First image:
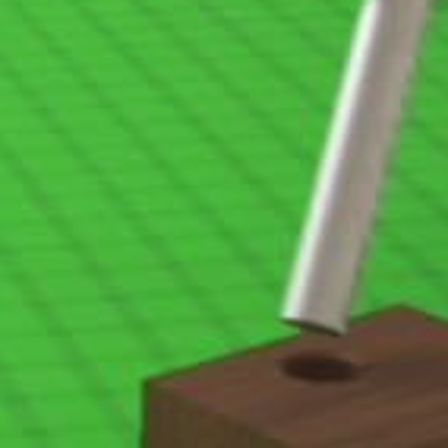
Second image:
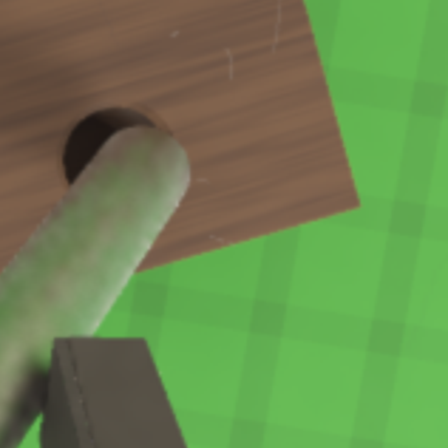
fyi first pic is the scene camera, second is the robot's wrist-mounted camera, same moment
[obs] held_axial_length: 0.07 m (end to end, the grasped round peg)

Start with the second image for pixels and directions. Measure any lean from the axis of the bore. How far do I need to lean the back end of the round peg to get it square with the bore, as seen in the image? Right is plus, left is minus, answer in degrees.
24°
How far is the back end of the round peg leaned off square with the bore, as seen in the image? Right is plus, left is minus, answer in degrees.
-24°
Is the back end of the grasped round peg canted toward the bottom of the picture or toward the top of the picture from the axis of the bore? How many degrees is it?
down, 20°
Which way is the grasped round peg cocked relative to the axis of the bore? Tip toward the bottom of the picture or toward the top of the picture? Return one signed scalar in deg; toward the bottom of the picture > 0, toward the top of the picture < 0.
-20
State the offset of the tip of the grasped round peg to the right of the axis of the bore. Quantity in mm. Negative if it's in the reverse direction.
1.3
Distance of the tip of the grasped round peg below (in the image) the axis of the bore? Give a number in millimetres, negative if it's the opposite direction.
1.3
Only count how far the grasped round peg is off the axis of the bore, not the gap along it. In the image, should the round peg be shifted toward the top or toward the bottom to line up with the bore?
Toward the top
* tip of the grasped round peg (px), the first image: (311, 327)
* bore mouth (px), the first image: (323, 366)
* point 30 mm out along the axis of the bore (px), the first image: (333, 147)
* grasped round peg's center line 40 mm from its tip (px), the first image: (387, 36)
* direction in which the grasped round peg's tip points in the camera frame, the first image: [-0.28, 0.96, -0.09]
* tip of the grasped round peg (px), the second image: (143, 171)
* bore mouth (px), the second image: (117, 159)
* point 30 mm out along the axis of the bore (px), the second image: (195, 143)
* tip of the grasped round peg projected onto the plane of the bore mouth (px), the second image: (131, 173)
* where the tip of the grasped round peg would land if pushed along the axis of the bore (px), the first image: (309, 364)
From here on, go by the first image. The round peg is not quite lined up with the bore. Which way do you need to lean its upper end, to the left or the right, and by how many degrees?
To the left, 12°
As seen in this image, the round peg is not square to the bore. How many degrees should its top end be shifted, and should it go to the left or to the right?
12 degrees, to the left
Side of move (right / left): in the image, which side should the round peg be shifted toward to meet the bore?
Right
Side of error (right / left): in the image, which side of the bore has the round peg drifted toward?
Left
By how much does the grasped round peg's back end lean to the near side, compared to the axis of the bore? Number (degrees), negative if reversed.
-30
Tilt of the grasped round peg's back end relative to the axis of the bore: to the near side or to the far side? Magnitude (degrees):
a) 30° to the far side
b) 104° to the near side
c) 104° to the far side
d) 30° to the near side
a
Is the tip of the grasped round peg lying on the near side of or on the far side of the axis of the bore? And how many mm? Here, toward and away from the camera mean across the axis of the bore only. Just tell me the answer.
far side, 0.5 mm
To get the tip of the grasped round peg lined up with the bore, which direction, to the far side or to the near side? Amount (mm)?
near side, 0.5 mm
